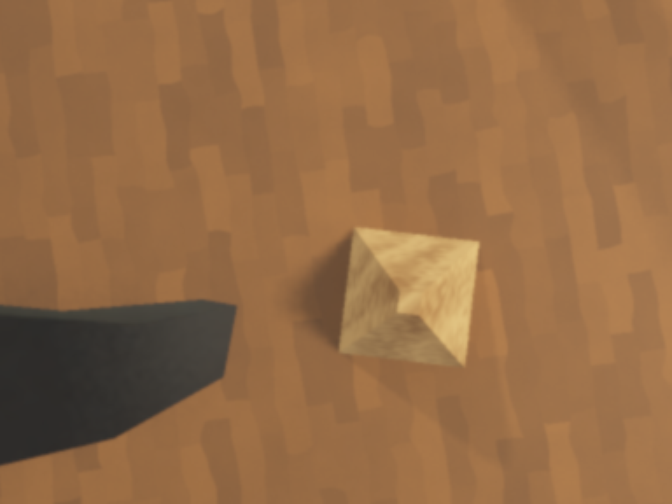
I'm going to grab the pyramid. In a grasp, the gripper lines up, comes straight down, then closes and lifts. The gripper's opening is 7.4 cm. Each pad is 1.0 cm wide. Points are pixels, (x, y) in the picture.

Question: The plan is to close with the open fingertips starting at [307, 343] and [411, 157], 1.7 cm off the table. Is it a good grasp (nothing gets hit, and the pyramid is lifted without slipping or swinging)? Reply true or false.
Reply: false
